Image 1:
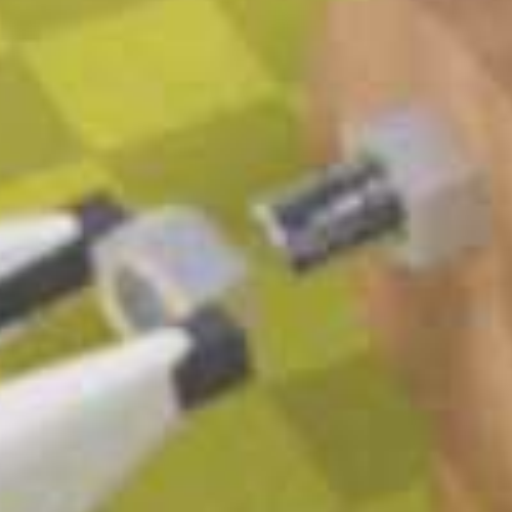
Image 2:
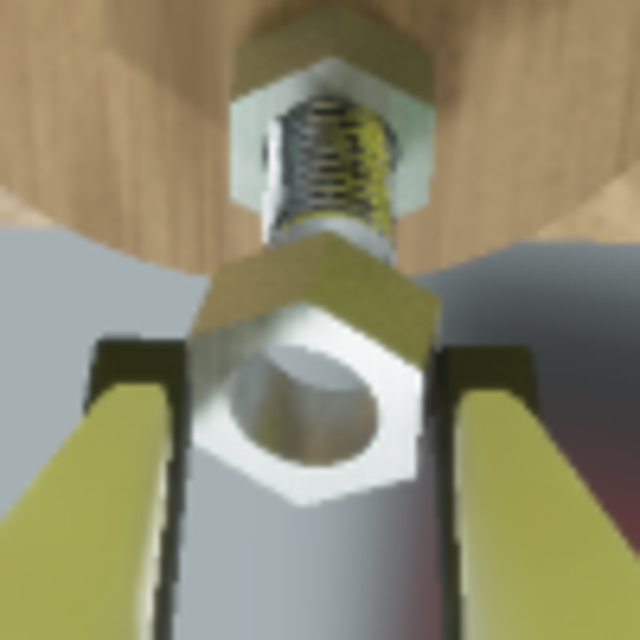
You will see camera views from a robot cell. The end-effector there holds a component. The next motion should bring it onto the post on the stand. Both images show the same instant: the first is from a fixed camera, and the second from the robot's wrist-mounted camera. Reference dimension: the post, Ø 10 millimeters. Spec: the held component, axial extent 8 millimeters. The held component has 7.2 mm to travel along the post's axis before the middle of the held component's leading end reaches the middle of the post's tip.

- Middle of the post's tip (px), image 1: (266, 246)
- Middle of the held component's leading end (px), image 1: (206, 271)
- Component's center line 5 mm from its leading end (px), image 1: (171, 294)
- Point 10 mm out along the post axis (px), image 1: (184, 282)
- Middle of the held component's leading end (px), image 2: (328, 331)
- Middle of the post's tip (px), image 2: (329, 265)
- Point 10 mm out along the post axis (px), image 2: (328, 353)
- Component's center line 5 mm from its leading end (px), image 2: (313, 375)
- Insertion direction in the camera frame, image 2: [0.04, -0.69, 0.73]
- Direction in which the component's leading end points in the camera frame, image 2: [0.24, -0.66, 0.72]
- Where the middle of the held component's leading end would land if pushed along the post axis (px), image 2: (329, 268)
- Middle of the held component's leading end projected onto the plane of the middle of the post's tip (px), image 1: (266, 244)

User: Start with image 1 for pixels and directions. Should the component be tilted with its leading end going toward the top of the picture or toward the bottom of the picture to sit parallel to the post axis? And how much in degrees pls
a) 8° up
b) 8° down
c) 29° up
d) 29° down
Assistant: b

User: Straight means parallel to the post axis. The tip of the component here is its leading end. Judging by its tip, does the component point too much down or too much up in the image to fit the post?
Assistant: up

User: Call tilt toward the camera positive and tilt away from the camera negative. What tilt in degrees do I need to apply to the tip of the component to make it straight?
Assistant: +8°

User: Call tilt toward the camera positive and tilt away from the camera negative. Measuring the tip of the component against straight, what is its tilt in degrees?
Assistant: -8°

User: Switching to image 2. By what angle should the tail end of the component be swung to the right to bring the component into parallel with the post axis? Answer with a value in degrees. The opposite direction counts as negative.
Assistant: +12

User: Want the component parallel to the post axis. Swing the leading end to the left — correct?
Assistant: Yes
